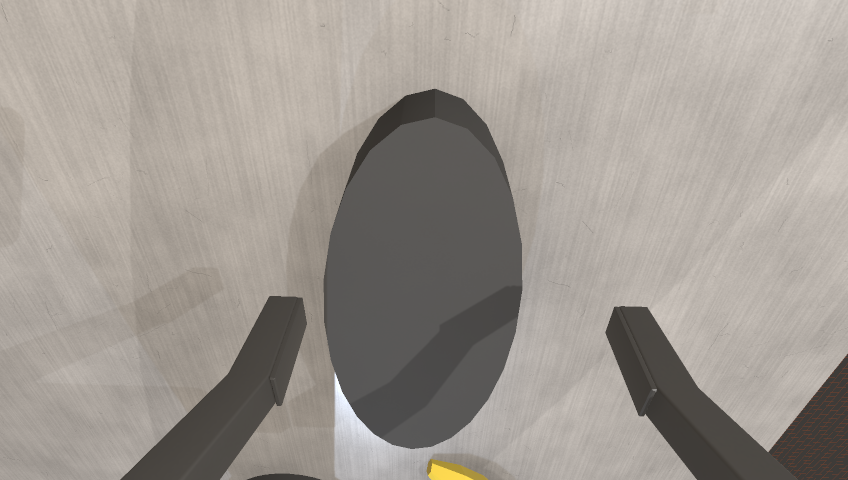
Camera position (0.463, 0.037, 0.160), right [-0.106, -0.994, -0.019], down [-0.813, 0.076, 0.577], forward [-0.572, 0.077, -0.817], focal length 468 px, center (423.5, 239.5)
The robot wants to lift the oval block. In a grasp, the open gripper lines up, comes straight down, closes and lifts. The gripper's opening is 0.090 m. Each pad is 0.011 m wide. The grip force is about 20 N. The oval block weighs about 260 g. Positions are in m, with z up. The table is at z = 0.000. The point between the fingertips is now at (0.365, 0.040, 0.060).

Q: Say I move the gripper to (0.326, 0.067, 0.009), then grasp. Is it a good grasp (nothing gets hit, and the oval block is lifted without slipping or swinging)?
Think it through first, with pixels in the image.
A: Open fingertips: (293, 298) and (499, 304)
Their height above the table: 0.009 m
Way in: a finger hits the oval block at (503, 341).
Answer: No

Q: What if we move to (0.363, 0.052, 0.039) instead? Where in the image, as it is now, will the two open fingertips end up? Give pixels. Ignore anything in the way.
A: (284, 274) and (552, 282)

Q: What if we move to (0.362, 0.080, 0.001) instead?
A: (245, 220) and (465, 227)

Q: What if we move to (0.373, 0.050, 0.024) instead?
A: (294, 221) and (551, 229)

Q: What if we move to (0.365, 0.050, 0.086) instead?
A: (244, 386) and (601, 396)

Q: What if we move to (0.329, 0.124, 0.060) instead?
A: (99, 398) and (354, 406)

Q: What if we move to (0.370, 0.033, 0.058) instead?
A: (323, 291) and (633, 300)
